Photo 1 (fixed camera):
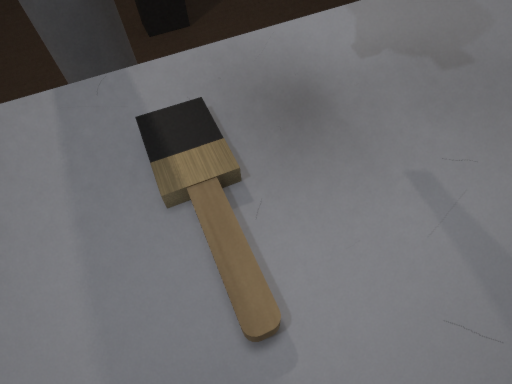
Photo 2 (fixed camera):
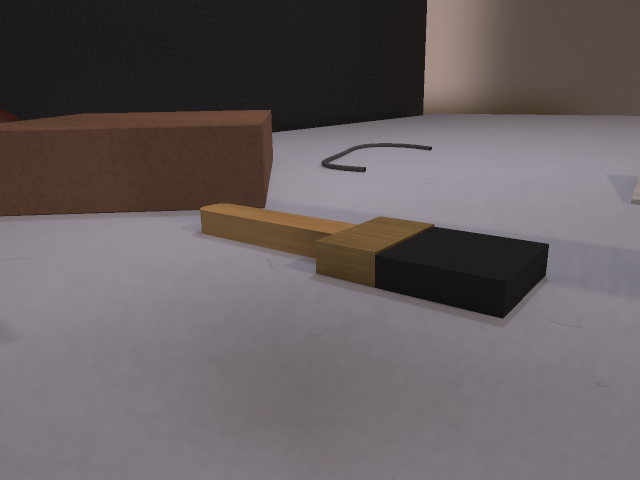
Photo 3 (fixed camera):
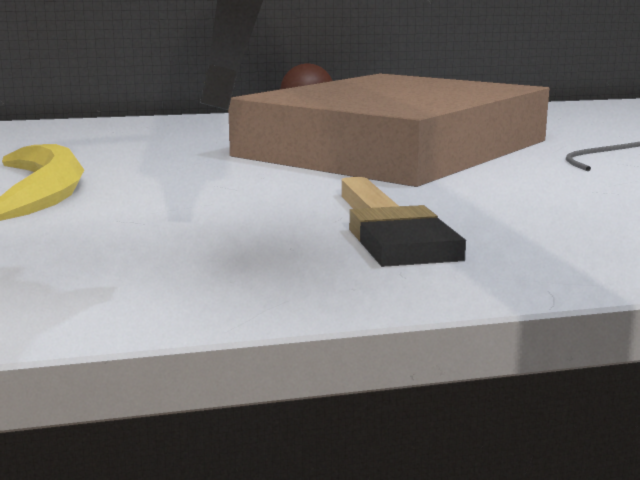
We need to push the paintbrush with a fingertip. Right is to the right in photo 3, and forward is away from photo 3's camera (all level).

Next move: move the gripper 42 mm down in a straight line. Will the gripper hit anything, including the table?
No
